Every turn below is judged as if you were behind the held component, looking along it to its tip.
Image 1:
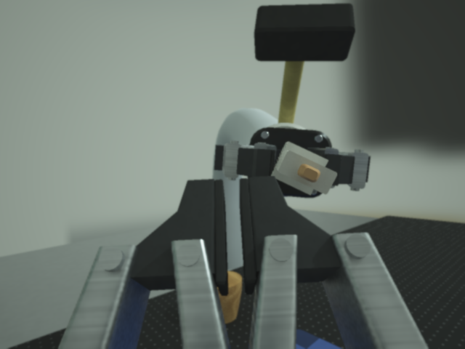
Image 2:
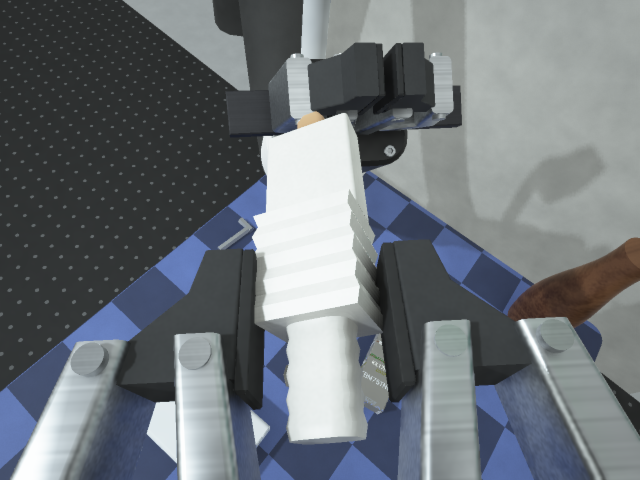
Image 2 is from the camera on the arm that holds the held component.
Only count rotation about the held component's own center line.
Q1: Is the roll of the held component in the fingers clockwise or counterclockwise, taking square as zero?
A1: counterclockwise

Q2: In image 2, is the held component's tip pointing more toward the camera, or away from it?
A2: away
